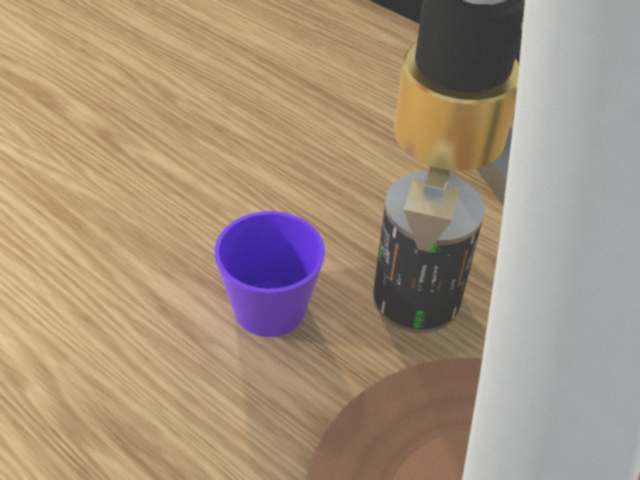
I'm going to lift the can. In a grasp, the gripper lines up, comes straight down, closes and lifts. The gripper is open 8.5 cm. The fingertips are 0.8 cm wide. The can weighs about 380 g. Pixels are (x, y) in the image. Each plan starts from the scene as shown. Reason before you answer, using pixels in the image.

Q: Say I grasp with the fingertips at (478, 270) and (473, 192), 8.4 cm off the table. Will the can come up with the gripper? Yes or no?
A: Way in: clear.
The fingers overlap it by 2.6 cm from their tips.
They meet a corner or a slope.
That's too steep for friction to hold.
Answer: No

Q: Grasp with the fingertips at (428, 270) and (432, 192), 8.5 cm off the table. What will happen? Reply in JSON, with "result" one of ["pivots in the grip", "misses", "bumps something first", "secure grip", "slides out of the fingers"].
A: Way in: clear.
The fingers overlap it by 2.5 cm from their tips.
Width at the pads: 7.3 cm
Once gripped, the pads press on it head-on.
Weight: about 380 g
Center of mass: (425, 253), 0.1 cm horizontally from the middle of where it's gripped
The pads can hold that.
Answer: {"result": "secure grip"}
